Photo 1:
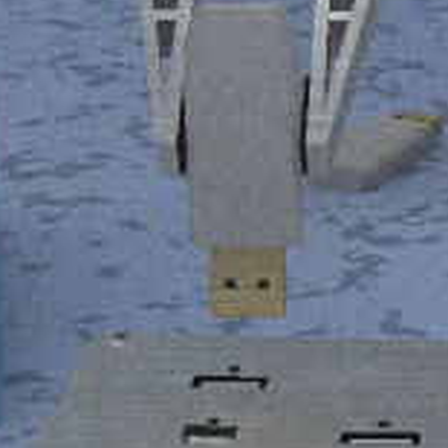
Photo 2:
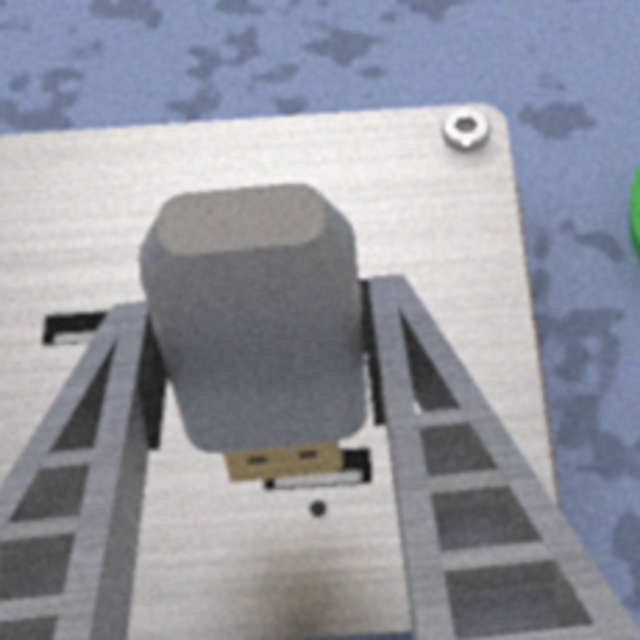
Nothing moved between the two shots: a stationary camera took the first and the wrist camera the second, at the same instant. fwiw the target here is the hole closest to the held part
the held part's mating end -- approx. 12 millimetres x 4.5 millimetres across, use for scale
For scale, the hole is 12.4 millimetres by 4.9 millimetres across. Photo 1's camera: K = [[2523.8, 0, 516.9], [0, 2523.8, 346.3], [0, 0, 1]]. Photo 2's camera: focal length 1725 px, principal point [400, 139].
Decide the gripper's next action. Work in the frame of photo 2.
Tilt the held part's top 10° away from the viewer, pivoting on its bottom. Roll it 3° clockwise, as seen from its top. Move the held part 3.4 mm to the right and 4.4 mm away from the viewer. Then slide it straight in.

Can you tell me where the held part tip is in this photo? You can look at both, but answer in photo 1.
[249, 315]

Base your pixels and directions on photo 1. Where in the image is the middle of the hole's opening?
[229, 381]

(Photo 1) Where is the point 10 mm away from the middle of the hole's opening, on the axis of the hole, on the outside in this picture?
[227, 324]

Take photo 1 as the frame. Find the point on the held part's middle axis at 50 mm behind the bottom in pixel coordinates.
[240, 8]

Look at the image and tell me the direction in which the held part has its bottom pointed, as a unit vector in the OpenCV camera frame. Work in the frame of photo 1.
[0.01, 0.98, 0.20]

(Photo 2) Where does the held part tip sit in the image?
[284, 458]

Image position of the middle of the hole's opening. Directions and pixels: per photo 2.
[317, 468]

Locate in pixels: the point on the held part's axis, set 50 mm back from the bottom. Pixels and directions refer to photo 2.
[241, 221]

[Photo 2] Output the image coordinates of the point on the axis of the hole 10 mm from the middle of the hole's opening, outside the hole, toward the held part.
[310, 418]

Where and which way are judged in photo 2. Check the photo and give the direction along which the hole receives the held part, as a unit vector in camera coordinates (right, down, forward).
[0.04, 0.68, 0.73]

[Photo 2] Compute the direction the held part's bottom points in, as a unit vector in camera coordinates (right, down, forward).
[0.02, 0.55, 0.84]

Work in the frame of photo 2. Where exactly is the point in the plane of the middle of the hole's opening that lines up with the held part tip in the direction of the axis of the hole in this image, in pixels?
[292, 506]

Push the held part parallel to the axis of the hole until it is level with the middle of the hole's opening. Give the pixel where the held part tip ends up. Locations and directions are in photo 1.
[251, 371]

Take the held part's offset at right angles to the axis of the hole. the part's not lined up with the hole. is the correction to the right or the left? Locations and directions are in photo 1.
to the left
